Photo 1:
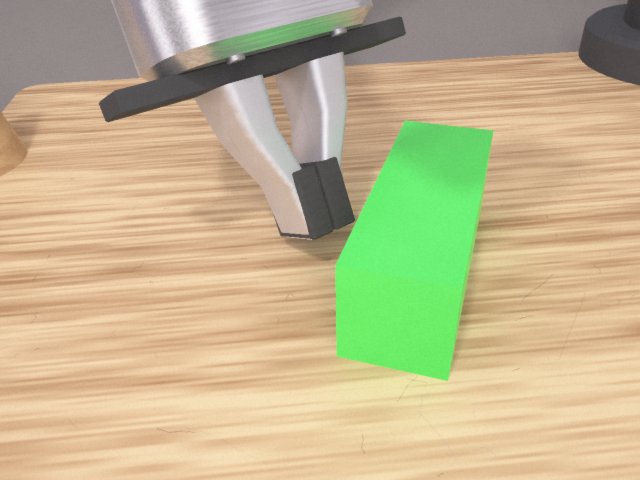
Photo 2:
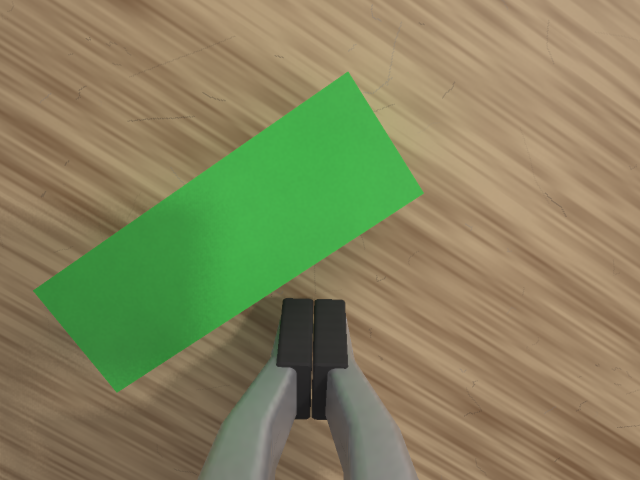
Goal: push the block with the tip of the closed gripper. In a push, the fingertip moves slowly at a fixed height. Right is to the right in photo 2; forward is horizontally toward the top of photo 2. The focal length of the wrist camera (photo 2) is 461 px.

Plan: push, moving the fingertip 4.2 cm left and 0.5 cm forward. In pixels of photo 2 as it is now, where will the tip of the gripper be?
(157, 310)

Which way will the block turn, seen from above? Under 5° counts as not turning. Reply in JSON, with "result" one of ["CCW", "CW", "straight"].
{"result": "CW"}

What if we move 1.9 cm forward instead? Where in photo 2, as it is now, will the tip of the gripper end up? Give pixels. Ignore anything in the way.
(313, 258)
